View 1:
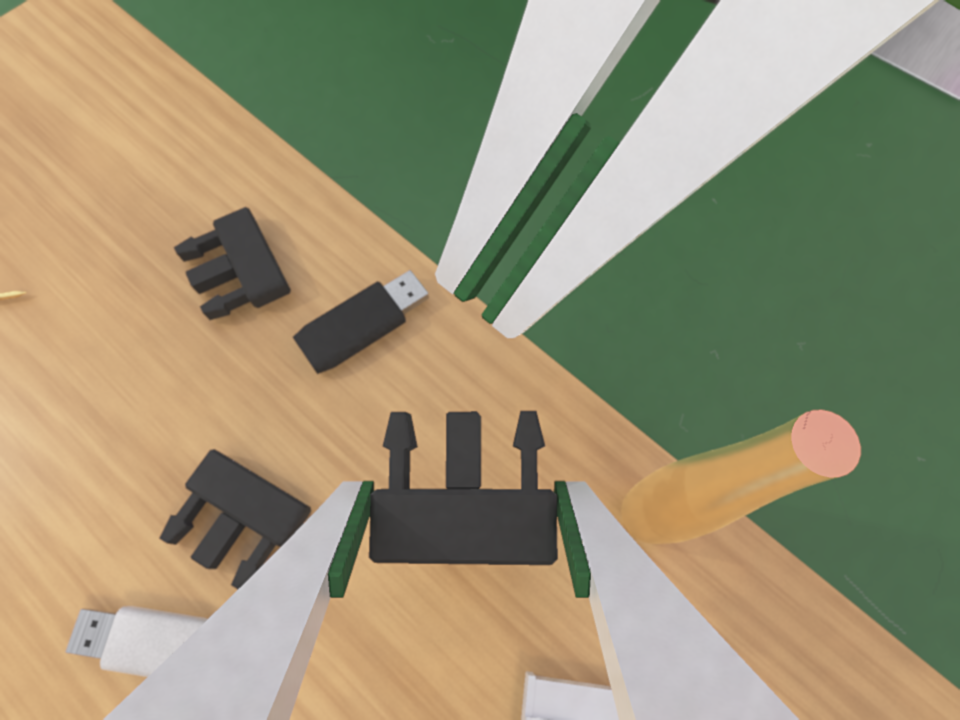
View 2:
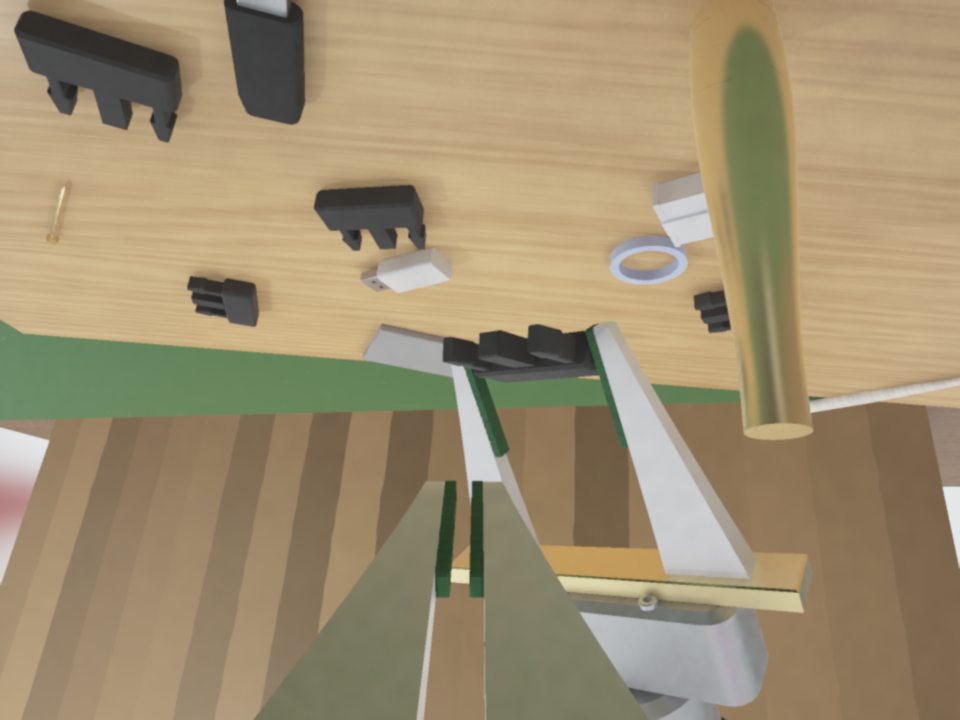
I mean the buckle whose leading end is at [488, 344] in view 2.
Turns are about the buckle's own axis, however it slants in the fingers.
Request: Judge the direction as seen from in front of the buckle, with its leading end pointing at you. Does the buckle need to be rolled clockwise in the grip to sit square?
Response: no
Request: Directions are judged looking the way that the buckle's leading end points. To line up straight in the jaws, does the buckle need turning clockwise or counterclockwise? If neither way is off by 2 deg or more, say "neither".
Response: clockwise
